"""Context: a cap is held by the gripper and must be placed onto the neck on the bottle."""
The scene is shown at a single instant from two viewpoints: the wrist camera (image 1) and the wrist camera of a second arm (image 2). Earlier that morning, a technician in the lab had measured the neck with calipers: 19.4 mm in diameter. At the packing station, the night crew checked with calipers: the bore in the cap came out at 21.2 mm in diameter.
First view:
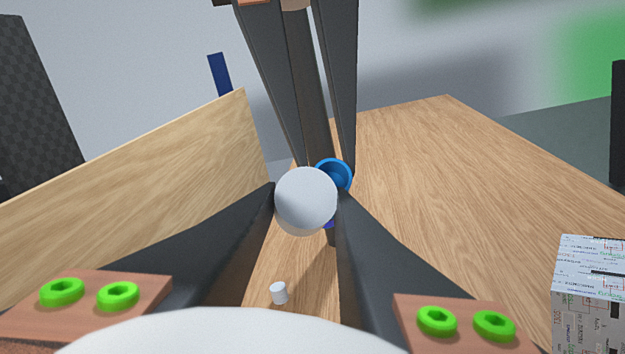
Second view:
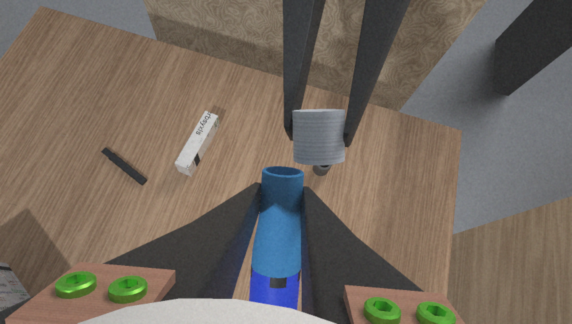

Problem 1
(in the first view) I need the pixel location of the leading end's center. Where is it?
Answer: x=301, y=209

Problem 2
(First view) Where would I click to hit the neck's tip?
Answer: x=332, y=177

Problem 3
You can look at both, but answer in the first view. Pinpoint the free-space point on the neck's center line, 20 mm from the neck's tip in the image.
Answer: x=334, y=163

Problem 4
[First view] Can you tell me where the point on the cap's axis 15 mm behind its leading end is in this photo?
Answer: x=304, y=202

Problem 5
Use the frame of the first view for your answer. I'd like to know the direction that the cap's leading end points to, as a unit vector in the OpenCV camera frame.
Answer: [-0.11, 0.27, 0.96]

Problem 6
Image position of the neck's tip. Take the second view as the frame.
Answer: x=283, y=170

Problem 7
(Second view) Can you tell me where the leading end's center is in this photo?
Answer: x=318, y=160

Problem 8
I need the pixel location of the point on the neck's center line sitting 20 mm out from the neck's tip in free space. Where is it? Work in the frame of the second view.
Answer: x=286, y=127

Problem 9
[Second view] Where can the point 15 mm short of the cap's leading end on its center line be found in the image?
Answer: x=318, y=129

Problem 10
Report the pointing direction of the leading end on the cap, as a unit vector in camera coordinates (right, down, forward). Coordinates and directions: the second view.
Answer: [0.02, 0.98, 0.19]

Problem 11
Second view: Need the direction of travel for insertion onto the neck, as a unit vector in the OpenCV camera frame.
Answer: [-0.07, 0.97, 0.21]

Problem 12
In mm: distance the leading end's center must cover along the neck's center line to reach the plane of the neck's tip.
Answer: 3.4 mm

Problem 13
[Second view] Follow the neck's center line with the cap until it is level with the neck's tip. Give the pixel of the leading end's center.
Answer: x=318, y=167

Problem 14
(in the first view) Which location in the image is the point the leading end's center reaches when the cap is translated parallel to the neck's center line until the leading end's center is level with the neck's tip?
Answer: x=301, y=210

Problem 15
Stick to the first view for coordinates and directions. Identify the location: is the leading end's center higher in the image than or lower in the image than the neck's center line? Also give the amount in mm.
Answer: 16.0 mm lower

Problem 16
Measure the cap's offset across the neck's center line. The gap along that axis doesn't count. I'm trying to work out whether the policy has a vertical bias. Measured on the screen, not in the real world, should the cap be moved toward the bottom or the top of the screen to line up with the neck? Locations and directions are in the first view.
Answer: Top

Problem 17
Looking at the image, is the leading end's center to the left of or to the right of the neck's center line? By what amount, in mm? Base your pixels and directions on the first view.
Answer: 14.2 mm left

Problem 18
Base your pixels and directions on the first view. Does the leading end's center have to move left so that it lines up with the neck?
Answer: no

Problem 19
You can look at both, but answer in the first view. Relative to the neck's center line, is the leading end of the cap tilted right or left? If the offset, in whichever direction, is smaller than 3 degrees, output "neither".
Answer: left

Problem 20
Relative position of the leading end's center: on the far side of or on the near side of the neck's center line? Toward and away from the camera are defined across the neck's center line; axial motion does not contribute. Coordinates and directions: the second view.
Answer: far side
